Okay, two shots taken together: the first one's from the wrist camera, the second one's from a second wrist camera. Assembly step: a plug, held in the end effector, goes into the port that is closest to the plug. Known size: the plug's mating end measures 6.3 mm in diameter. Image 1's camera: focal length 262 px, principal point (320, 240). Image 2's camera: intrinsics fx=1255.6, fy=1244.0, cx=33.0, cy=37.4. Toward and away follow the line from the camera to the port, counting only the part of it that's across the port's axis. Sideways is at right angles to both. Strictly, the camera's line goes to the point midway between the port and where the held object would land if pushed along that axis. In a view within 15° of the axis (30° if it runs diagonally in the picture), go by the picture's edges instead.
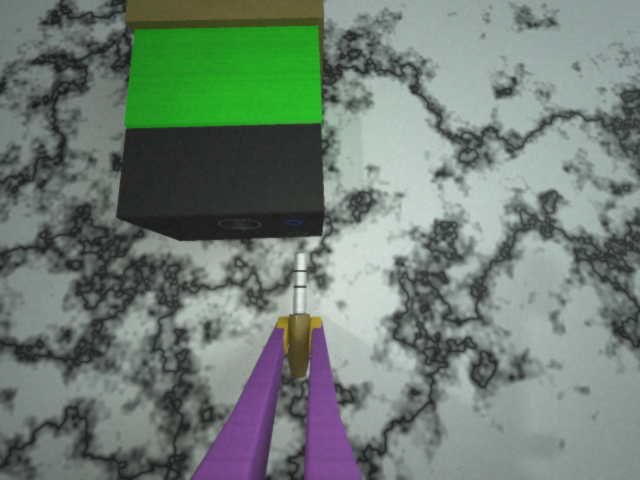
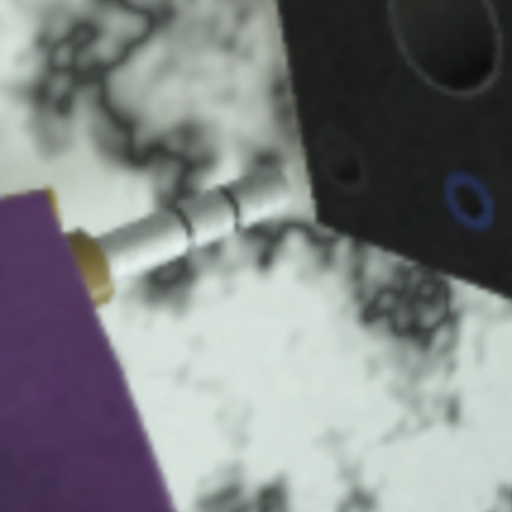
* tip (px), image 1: (300, 252)
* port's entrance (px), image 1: (297, 233)
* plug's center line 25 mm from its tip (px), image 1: (299, 303)
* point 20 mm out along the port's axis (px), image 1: (298, 274)
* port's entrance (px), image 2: (341, 160)
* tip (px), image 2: (280, 186)
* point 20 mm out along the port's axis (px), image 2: (224, 215)
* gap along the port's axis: 8.9 mm
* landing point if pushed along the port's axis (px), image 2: (330, 162)
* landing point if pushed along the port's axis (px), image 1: (300, 234)
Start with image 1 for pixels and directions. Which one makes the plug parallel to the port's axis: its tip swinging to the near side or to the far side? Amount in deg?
0°
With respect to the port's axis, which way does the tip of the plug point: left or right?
right
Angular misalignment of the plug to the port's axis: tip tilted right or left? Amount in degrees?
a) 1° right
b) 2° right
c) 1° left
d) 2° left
b
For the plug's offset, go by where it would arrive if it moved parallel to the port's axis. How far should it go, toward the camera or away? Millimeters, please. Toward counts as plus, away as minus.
+2.4 mm
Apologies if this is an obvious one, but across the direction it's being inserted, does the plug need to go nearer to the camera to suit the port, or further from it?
nearer
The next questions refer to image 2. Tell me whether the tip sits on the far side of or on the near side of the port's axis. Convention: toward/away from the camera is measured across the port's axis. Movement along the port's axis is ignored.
far side
